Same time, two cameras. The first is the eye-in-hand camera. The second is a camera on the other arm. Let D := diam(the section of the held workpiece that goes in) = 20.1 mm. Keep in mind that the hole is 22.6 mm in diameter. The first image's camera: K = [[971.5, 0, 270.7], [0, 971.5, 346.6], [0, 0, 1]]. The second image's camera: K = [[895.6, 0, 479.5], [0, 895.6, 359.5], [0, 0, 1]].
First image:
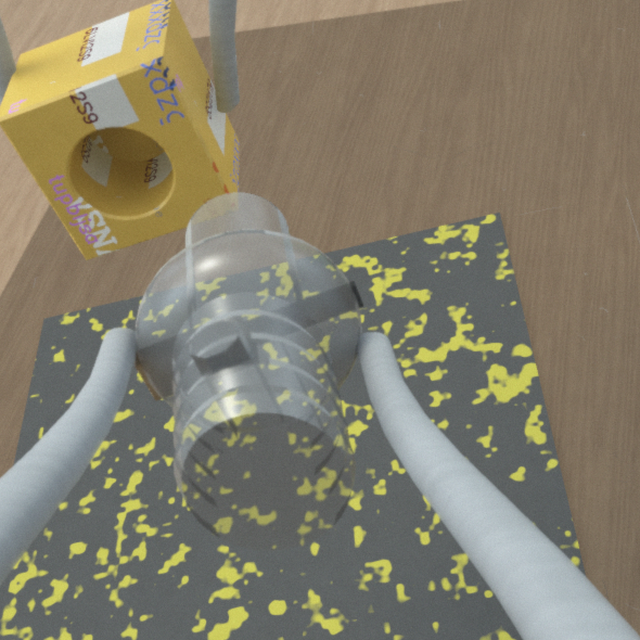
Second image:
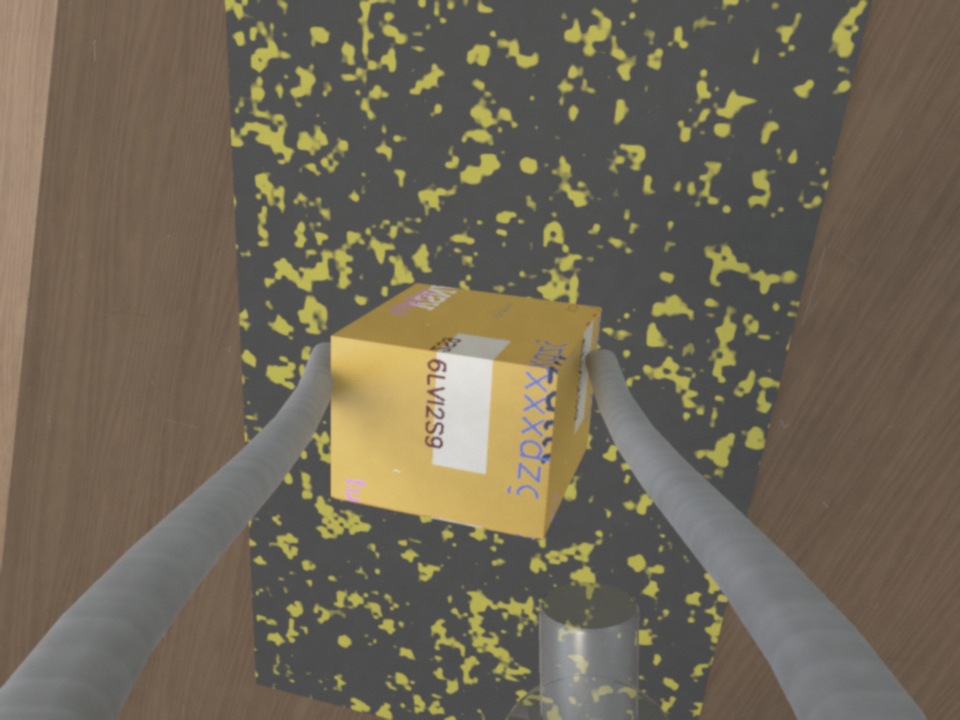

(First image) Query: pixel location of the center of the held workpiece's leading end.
(237, 236)

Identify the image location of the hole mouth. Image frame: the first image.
(121, 174)

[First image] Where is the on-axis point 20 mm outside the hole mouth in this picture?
(111, 228)

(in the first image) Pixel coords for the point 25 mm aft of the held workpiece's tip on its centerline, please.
(246, 308)

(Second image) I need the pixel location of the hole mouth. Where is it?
(467, 468)

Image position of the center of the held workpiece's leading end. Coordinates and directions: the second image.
(588, 604)

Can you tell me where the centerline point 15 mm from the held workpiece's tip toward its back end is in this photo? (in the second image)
(588, 671)

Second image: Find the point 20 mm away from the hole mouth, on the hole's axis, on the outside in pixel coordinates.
(462, 559)

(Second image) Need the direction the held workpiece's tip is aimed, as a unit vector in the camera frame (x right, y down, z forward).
[-0.03, -0.97, -0.23]

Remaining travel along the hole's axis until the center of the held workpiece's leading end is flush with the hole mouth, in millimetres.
28 mm

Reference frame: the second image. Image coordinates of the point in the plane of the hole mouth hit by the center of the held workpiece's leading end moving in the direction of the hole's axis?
(602, 479)

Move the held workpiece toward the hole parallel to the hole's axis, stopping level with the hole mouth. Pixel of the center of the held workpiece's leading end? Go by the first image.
(239, 160)

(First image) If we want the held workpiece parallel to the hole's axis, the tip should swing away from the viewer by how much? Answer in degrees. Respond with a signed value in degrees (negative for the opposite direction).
-7

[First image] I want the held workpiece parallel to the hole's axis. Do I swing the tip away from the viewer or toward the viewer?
Toward

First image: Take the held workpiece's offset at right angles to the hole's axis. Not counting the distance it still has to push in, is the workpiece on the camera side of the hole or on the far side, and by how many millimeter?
On the camera side, 7 mm.

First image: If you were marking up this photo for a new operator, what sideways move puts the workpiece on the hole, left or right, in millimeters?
Left, 25 mm

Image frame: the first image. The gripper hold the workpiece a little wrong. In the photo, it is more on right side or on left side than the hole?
Right side

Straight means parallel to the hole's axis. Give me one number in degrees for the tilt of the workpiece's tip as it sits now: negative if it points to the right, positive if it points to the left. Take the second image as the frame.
+5°

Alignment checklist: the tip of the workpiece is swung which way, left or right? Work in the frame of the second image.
left
